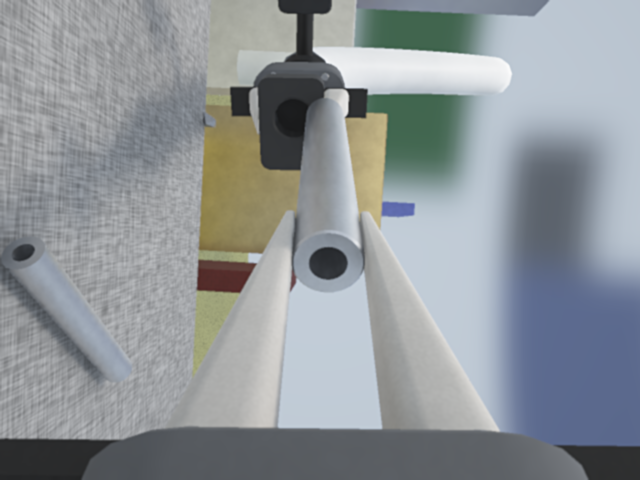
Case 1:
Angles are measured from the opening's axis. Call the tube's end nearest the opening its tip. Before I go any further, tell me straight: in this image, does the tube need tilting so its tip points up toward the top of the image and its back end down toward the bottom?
No
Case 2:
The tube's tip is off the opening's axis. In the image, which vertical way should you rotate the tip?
Down
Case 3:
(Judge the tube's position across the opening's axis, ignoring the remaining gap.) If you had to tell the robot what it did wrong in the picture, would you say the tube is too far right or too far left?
I'd say it's too far right.
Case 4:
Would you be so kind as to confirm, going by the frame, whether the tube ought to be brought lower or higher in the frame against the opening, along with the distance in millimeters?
Lower, 2.3 mm
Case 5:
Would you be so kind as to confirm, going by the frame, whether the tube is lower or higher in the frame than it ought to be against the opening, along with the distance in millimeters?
Higher, 2.3 mm
